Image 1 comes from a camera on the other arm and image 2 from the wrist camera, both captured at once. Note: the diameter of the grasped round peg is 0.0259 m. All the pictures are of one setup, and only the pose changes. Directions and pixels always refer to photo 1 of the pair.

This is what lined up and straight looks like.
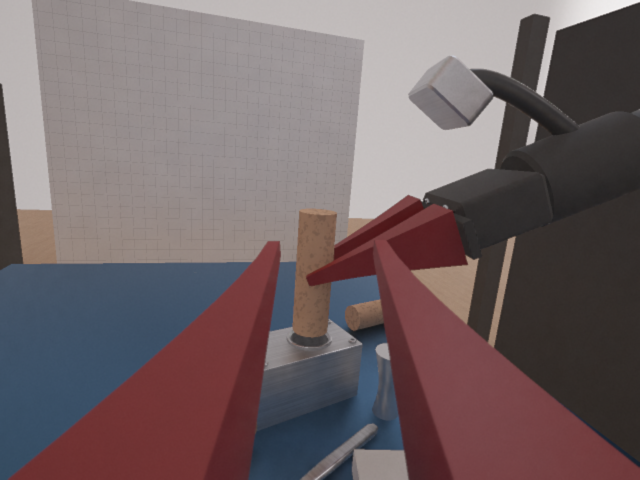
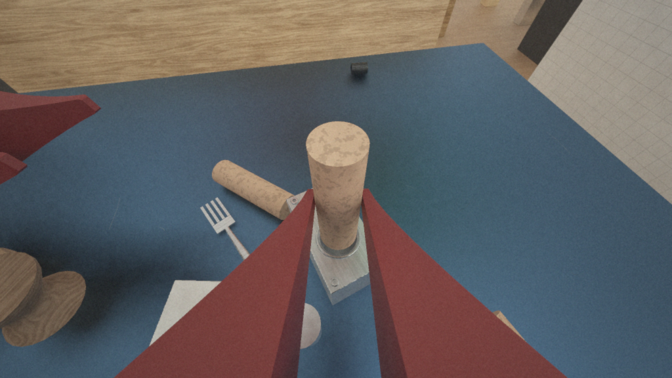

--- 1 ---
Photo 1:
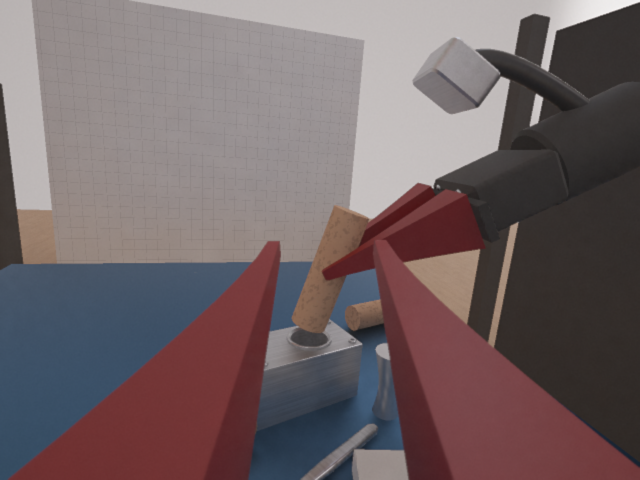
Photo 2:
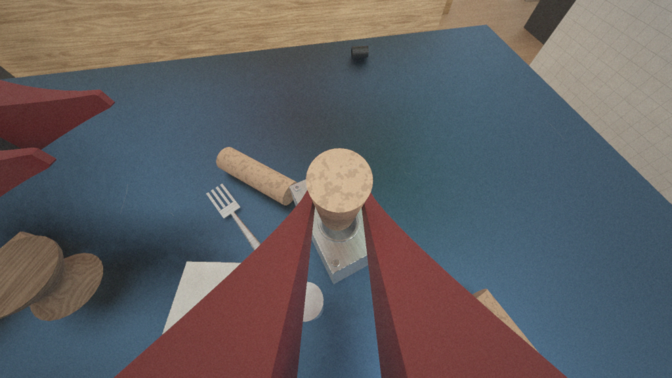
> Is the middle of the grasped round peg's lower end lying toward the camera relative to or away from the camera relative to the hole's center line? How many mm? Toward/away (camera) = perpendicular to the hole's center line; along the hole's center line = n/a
Toward, 1 mm
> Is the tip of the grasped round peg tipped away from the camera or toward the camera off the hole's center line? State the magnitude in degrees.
Toward, 2 deg
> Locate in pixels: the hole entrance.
(309, 336)
